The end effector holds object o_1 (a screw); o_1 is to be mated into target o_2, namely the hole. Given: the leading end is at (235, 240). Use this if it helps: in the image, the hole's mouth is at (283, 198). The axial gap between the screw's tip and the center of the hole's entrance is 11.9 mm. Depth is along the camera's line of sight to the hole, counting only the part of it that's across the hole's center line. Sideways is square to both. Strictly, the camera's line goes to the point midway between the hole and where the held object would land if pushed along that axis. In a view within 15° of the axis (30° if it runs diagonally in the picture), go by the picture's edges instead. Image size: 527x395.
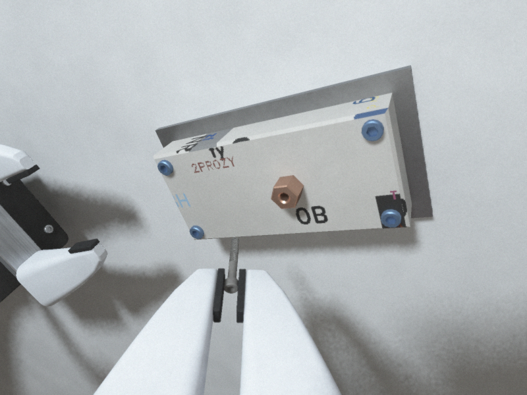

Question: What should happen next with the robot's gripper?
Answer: Tilt the screw's rear end 18.6° left and 9.4° away from the camera, pivoting on its leading end. Move the screw 7 mm right and 19 mm towards the camera. Then slide it straight in.
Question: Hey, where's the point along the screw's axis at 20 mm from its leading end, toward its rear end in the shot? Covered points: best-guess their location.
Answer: (231, 280)
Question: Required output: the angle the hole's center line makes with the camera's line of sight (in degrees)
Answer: 37.1°
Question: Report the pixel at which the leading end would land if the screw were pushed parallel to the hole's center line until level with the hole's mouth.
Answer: (247, 221)
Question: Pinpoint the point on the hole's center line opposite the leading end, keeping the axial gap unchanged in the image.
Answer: (273, 216)
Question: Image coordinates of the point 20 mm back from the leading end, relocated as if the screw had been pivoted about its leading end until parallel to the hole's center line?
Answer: (210, 277)
